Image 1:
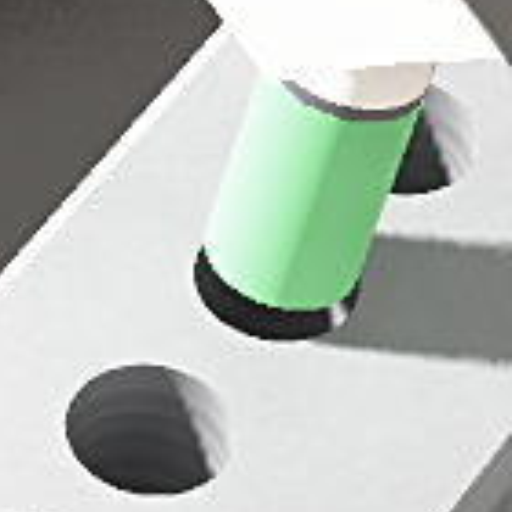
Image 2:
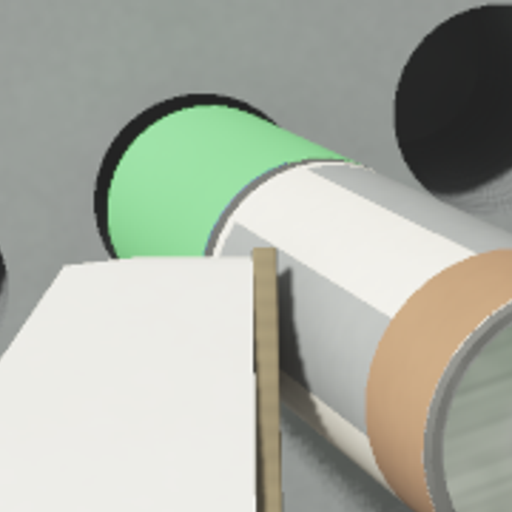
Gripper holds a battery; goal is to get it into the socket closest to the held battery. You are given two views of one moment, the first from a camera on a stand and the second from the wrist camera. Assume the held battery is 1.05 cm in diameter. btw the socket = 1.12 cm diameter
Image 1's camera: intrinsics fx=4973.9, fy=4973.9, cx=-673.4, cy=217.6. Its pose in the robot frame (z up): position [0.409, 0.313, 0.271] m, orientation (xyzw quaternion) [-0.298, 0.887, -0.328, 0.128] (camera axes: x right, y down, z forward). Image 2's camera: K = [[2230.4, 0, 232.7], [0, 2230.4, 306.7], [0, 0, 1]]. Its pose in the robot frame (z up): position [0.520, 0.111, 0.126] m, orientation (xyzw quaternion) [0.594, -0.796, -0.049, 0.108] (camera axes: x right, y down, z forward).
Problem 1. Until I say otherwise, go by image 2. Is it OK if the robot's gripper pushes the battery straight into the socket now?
Not yet. Swing the battery's back end 10 degrees to the left, pivoting on its tip. Then slide it straight in.
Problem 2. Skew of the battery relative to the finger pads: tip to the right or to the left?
Left
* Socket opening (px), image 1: [276, 278]
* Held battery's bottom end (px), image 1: [280, 259]
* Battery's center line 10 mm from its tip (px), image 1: [318, 151]
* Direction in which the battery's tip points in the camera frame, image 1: [-0.12, 0.72, 0.68]
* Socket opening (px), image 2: [201, 200]
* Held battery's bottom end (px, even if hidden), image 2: [205, 206]
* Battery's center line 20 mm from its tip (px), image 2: [334, 287]
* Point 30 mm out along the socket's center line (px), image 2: [278, 323]
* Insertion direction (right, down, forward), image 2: [-0.11, -0.21, 0.97]
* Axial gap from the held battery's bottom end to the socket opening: 2.0 mm
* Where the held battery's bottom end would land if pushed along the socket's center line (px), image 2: [201, 200]
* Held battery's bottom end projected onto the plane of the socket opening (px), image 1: [276, 278]
